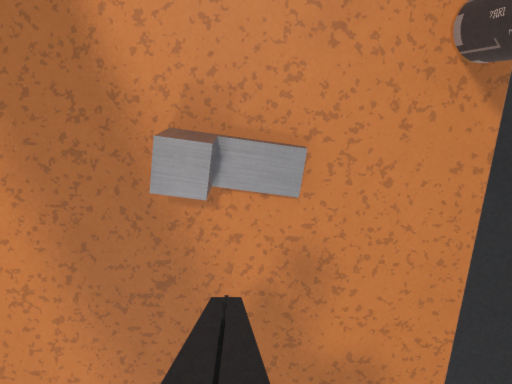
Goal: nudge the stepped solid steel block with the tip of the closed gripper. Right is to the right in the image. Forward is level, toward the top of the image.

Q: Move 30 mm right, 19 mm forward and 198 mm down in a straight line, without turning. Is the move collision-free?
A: No
